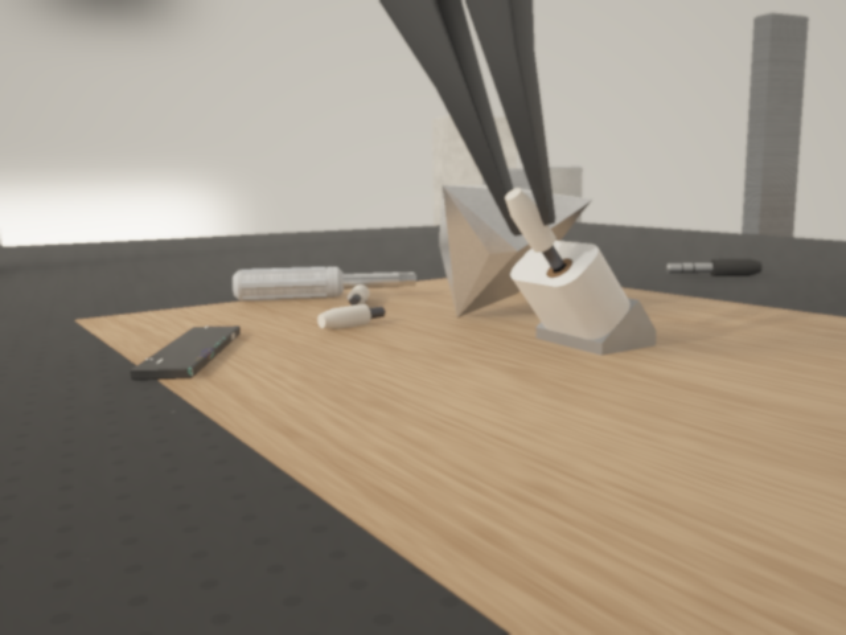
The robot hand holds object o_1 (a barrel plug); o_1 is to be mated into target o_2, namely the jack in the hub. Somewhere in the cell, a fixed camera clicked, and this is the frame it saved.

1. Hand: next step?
It's lined up and straight, so slide it straight in.

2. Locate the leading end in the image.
(558, 265)

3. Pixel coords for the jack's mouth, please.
(559, 268)

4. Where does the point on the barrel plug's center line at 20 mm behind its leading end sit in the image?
(533, 225)

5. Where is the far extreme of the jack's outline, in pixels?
(557, 264)

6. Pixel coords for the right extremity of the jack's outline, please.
(566, 263)

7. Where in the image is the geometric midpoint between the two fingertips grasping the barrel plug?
(534, 230)

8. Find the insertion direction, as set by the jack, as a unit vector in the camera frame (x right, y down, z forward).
[0.54, 0.71, 0.45]

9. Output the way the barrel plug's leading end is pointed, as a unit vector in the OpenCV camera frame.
[0.54, 0.71, 0.45]

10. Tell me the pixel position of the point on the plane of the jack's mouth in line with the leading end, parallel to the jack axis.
(559, 267)
